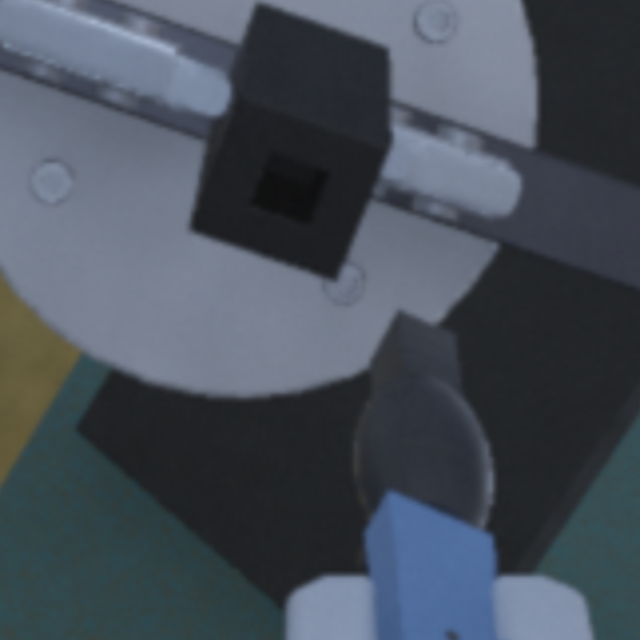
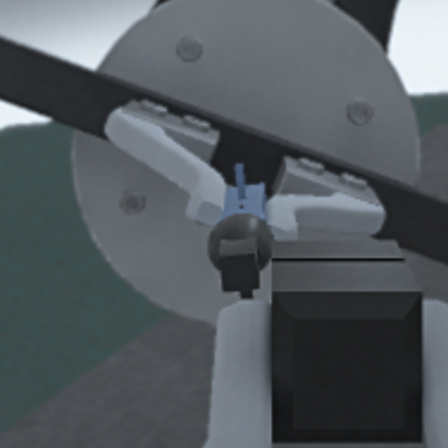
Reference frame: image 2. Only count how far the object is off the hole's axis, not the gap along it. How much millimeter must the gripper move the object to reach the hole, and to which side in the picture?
9.3 mm to the right
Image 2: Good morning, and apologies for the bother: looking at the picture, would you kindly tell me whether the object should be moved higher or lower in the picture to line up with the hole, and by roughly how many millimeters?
Higher, by 0.8 mm
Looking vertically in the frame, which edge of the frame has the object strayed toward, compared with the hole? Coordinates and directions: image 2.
The bottom edge
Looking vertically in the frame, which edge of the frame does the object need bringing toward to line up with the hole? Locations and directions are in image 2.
The top edge
